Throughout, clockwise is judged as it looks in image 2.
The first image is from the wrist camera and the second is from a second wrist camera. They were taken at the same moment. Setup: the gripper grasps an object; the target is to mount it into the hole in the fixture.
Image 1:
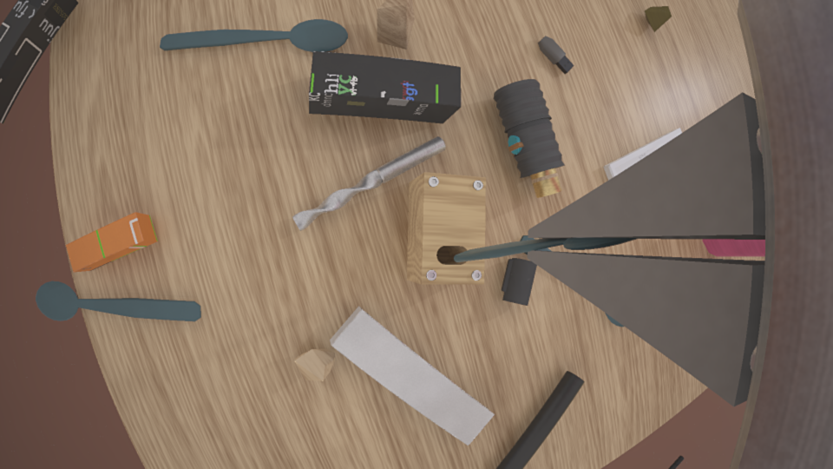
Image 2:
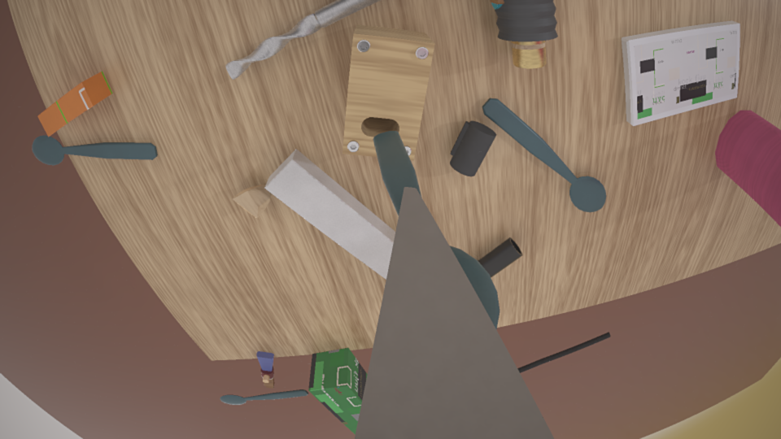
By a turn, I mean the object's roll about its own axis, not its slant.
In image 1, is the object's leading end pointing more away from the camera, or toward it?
away
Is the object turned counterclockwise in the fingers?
yes
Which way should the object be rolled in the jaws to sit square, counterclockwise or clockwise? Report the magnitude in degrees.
clockwise, 20.4°
